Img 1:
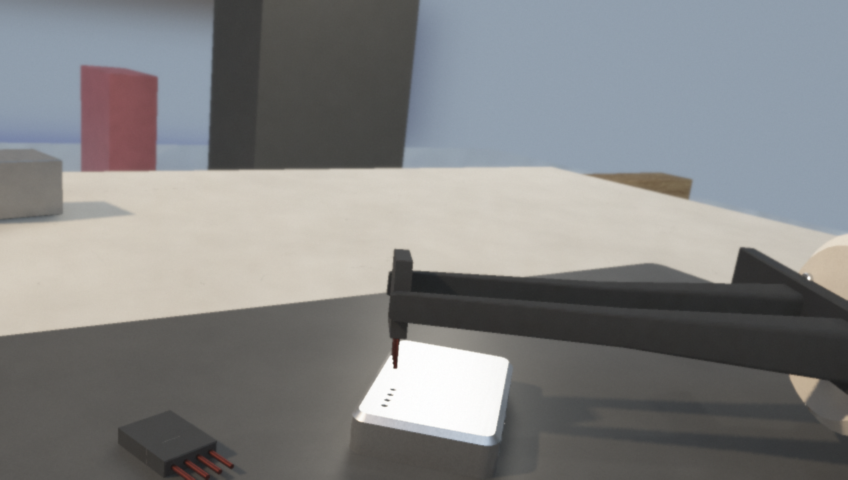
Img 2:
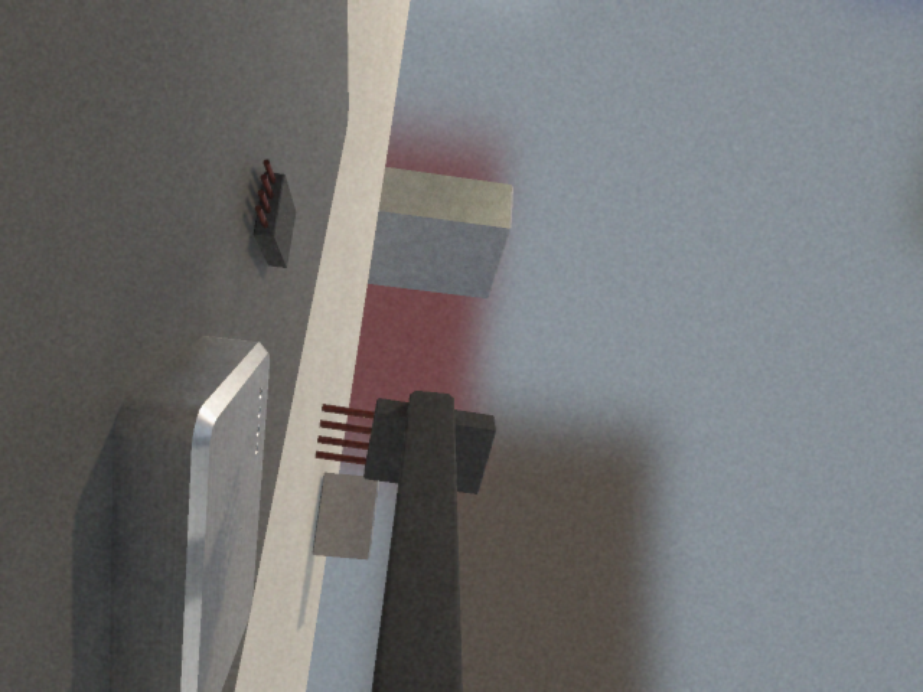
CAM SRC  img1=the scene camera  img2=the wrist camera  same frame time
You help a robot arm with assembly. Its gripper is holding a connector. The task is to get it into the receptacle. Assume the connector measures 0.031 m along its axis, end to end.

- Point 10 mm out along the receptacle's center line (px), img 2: (316,426)
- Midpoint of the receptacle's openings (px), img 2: (258,420)

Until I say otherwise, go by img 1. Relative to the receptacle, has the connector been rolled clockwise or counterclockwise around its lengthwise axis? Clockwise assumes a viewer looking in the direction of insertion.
Counterclockwise

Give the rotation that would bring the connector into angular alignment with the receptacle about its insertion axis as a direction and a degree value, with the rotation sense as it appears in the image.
clockwise 15 deg
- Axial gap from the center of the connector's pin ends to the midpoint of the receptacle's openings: 11 mm
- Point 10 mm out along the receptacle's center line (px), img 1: (392,364)
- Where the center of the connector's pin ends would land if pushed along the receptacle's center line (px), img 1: (390,396)
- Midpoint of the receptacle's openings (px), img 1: (388,397)
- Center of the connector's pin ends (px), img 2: (318,431)
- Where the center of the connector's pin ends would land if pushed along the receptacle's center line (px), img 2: (258,425)
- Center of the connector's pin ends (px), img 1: (394,361)

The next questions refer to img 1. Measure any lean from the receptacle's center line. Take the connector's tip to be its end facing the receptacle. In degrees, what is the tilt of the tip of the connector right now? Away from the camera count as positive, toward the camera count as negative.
-4°

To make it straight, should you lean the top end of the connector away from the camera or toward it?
toward
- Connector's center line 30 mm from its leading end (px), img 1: (403,256)
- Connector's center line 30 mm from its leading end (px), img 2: (483,455)
